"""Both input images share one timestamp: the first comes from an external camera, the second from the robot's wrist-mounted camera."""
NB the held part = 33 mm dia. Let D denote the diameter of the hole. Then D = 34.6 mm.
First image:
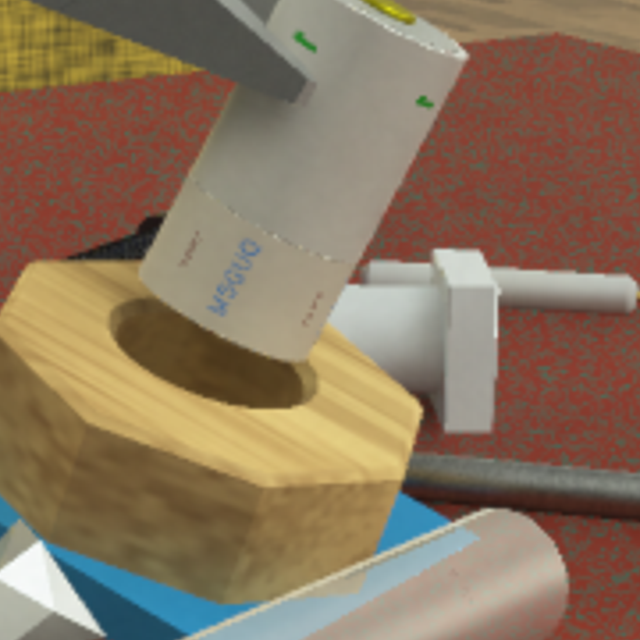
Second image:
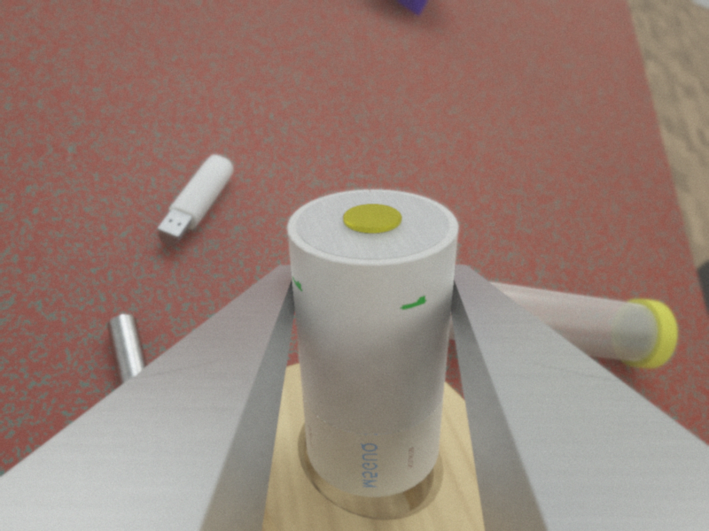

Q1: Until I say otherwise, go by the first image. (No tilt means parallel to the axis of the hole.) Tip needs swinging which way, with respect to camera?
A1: Away from the camera.

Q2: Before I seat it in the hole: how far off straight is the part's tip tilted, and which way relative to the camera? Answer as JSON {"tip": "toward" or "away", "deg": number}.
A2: {"tip": "toward", "deg": 11}

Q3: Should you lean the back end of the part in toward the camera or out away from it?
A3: toward

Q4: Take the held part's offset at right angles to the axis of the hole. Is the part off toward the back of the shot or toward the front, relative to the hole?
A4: Toward the back

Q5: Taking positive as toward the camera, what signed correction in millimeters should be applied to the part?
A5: +2.1 mm

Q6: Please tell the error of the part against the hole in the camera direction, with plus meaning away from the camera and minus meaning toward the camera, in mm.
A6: +2.1 mm

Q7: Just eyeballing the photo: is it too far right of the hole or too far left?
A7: It's too far left.

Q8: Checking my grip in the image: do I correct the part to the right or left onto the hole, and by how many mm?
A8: Right, 0.8 mm

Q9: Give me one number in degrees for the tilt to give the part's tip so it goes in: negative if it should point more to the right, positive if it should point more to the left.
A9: -8°

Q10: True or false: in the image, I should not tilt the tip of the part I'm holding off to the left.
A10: True

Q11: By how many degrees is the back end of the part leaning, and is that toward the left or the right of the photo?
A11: 8°, toward the right.
